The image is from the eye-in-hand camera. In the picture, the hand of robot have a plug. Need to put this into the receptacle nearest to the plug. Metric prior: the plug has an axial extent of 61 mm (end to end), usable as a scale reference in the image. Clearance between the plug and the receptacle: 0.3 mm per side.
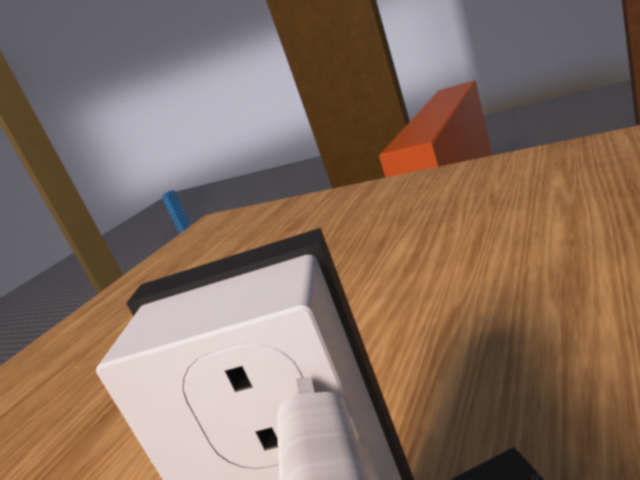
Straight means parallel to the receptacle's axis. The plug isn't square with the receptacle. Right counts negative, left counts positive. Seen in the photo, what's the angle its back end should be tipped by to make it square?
10°
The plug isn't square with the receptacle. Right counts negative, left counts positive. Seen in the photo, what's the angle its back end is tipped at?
-10°
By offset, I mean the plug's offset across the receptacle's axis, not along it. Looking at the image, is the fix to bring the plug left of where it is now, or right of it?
The fix is to bring it left.
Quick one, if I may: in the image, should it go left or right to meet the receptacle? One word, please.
left
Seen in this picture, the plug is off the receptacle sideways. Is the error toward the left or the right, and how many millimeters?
Toward the right, 14.1 mm
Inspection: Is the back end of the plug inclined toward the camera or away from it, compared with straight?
The back end is inclined 5° toward the camera.
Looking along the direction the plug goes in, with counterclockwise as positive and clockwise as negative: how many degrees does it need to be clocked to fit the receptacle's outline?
19°
